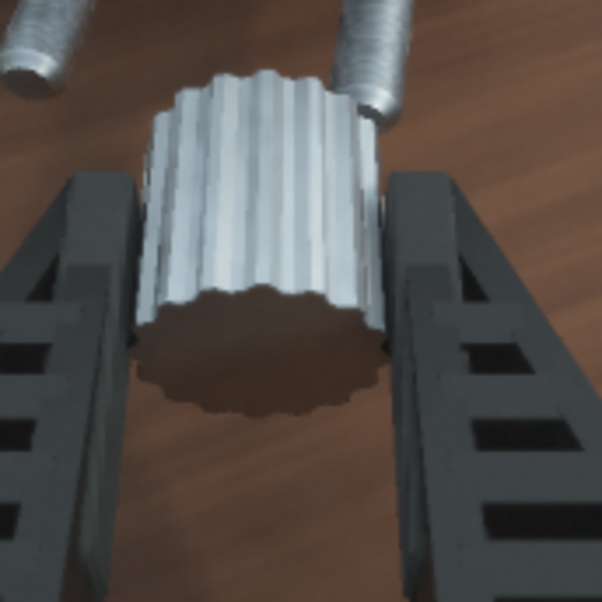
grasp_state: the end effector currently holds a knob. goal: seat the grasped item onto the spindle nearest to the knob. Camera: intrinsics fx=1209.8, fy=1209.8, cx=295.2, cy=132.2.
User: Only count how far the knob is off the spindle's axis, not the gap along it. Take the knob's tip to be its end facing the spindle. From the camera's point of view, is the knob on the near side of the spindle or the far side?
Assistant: The far side.

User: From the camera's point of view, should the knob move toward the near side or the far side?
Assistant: Toward the near side.

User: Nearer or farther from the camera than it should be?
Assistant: farther

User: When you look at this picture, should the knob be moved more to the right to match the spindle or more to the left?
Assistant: right

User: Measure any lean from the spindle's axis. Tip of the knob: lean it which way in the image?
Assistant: Right
